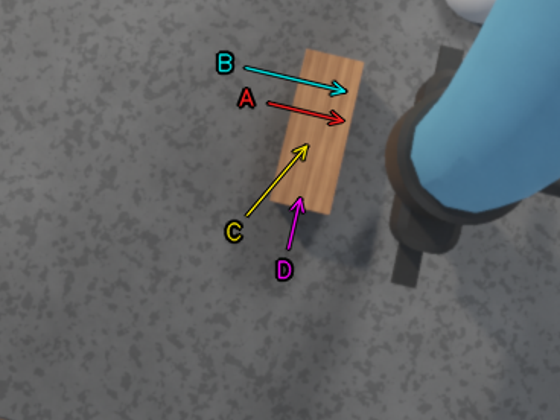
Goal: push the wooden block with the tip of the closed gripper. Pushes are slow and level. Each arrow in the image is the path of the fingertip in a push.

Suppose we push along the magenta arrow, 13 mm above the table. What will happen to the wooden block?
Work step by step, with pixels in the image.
The push goes from [288, 248] to [300, 199].
In the image, it goes mostly up.
The center of mass is at [316, 133].
The push's line passes through the center of mass.
Pushing up, through the center of mass, slides it with almost no turn.
Answer: It slides along with almost no turn.
